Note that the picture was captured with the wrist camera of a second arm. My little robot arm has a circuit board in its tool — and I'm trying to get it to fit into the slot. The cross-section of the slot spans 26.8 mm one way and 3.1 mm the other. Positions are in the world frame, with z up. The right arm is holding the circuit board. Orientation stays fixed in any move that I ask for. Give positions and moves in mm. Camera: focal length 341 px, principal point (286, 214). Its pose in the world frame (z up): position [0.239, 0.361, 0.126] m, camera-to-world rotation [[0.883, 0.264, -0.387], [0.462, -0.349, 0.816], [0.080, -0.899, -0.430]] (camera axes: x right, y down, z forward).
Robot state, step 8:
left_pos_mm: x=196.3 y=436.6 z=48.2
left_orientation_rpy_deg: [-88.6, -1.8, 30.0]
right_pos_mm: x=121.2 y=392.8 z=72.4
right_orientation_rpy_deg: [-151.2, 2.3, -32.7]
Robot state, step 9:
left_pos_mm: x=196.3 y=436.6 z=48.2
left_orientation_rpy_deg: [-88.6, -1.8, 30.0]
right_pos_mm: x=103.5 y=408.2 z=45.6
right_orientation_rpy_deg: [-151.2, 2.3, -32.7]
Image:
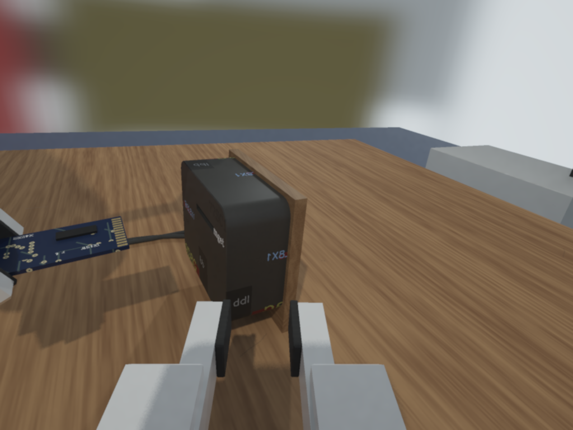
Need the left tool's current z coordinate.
48.2 mm
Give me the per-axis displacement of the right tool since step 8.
x=-17.7 y=15.4 z=-26.8
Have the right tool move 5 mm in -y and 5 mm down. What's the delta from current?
x=0.0 y=-5.0 z=-5.0
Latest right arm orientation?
[-151.2, 2.3, -32.7]
